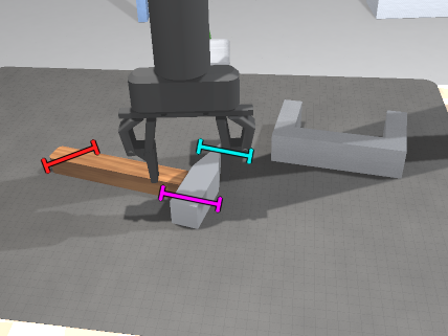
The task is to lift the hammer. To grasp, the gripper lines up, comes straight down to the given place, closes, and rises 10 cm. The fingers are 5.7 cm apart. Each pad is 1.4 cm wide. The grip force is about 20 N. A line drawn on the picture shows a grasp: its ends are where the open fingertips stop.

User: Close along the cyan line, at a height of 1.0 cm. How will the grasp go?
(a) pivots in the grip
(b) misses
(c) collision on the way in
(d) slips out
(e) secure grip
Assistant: b
